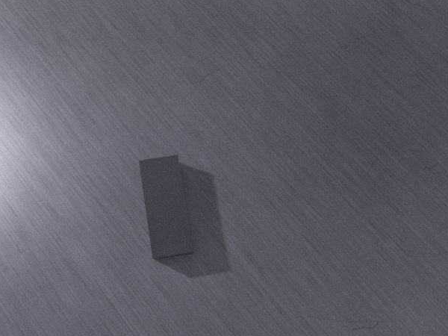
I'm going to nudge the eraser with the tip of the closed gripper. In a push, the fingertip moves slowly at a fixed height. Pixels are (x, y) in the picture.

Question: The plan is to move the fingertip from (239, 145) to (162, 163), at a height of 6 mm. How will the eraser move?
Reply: It slides, and turns counterclockwise by about 25° (seen from above).
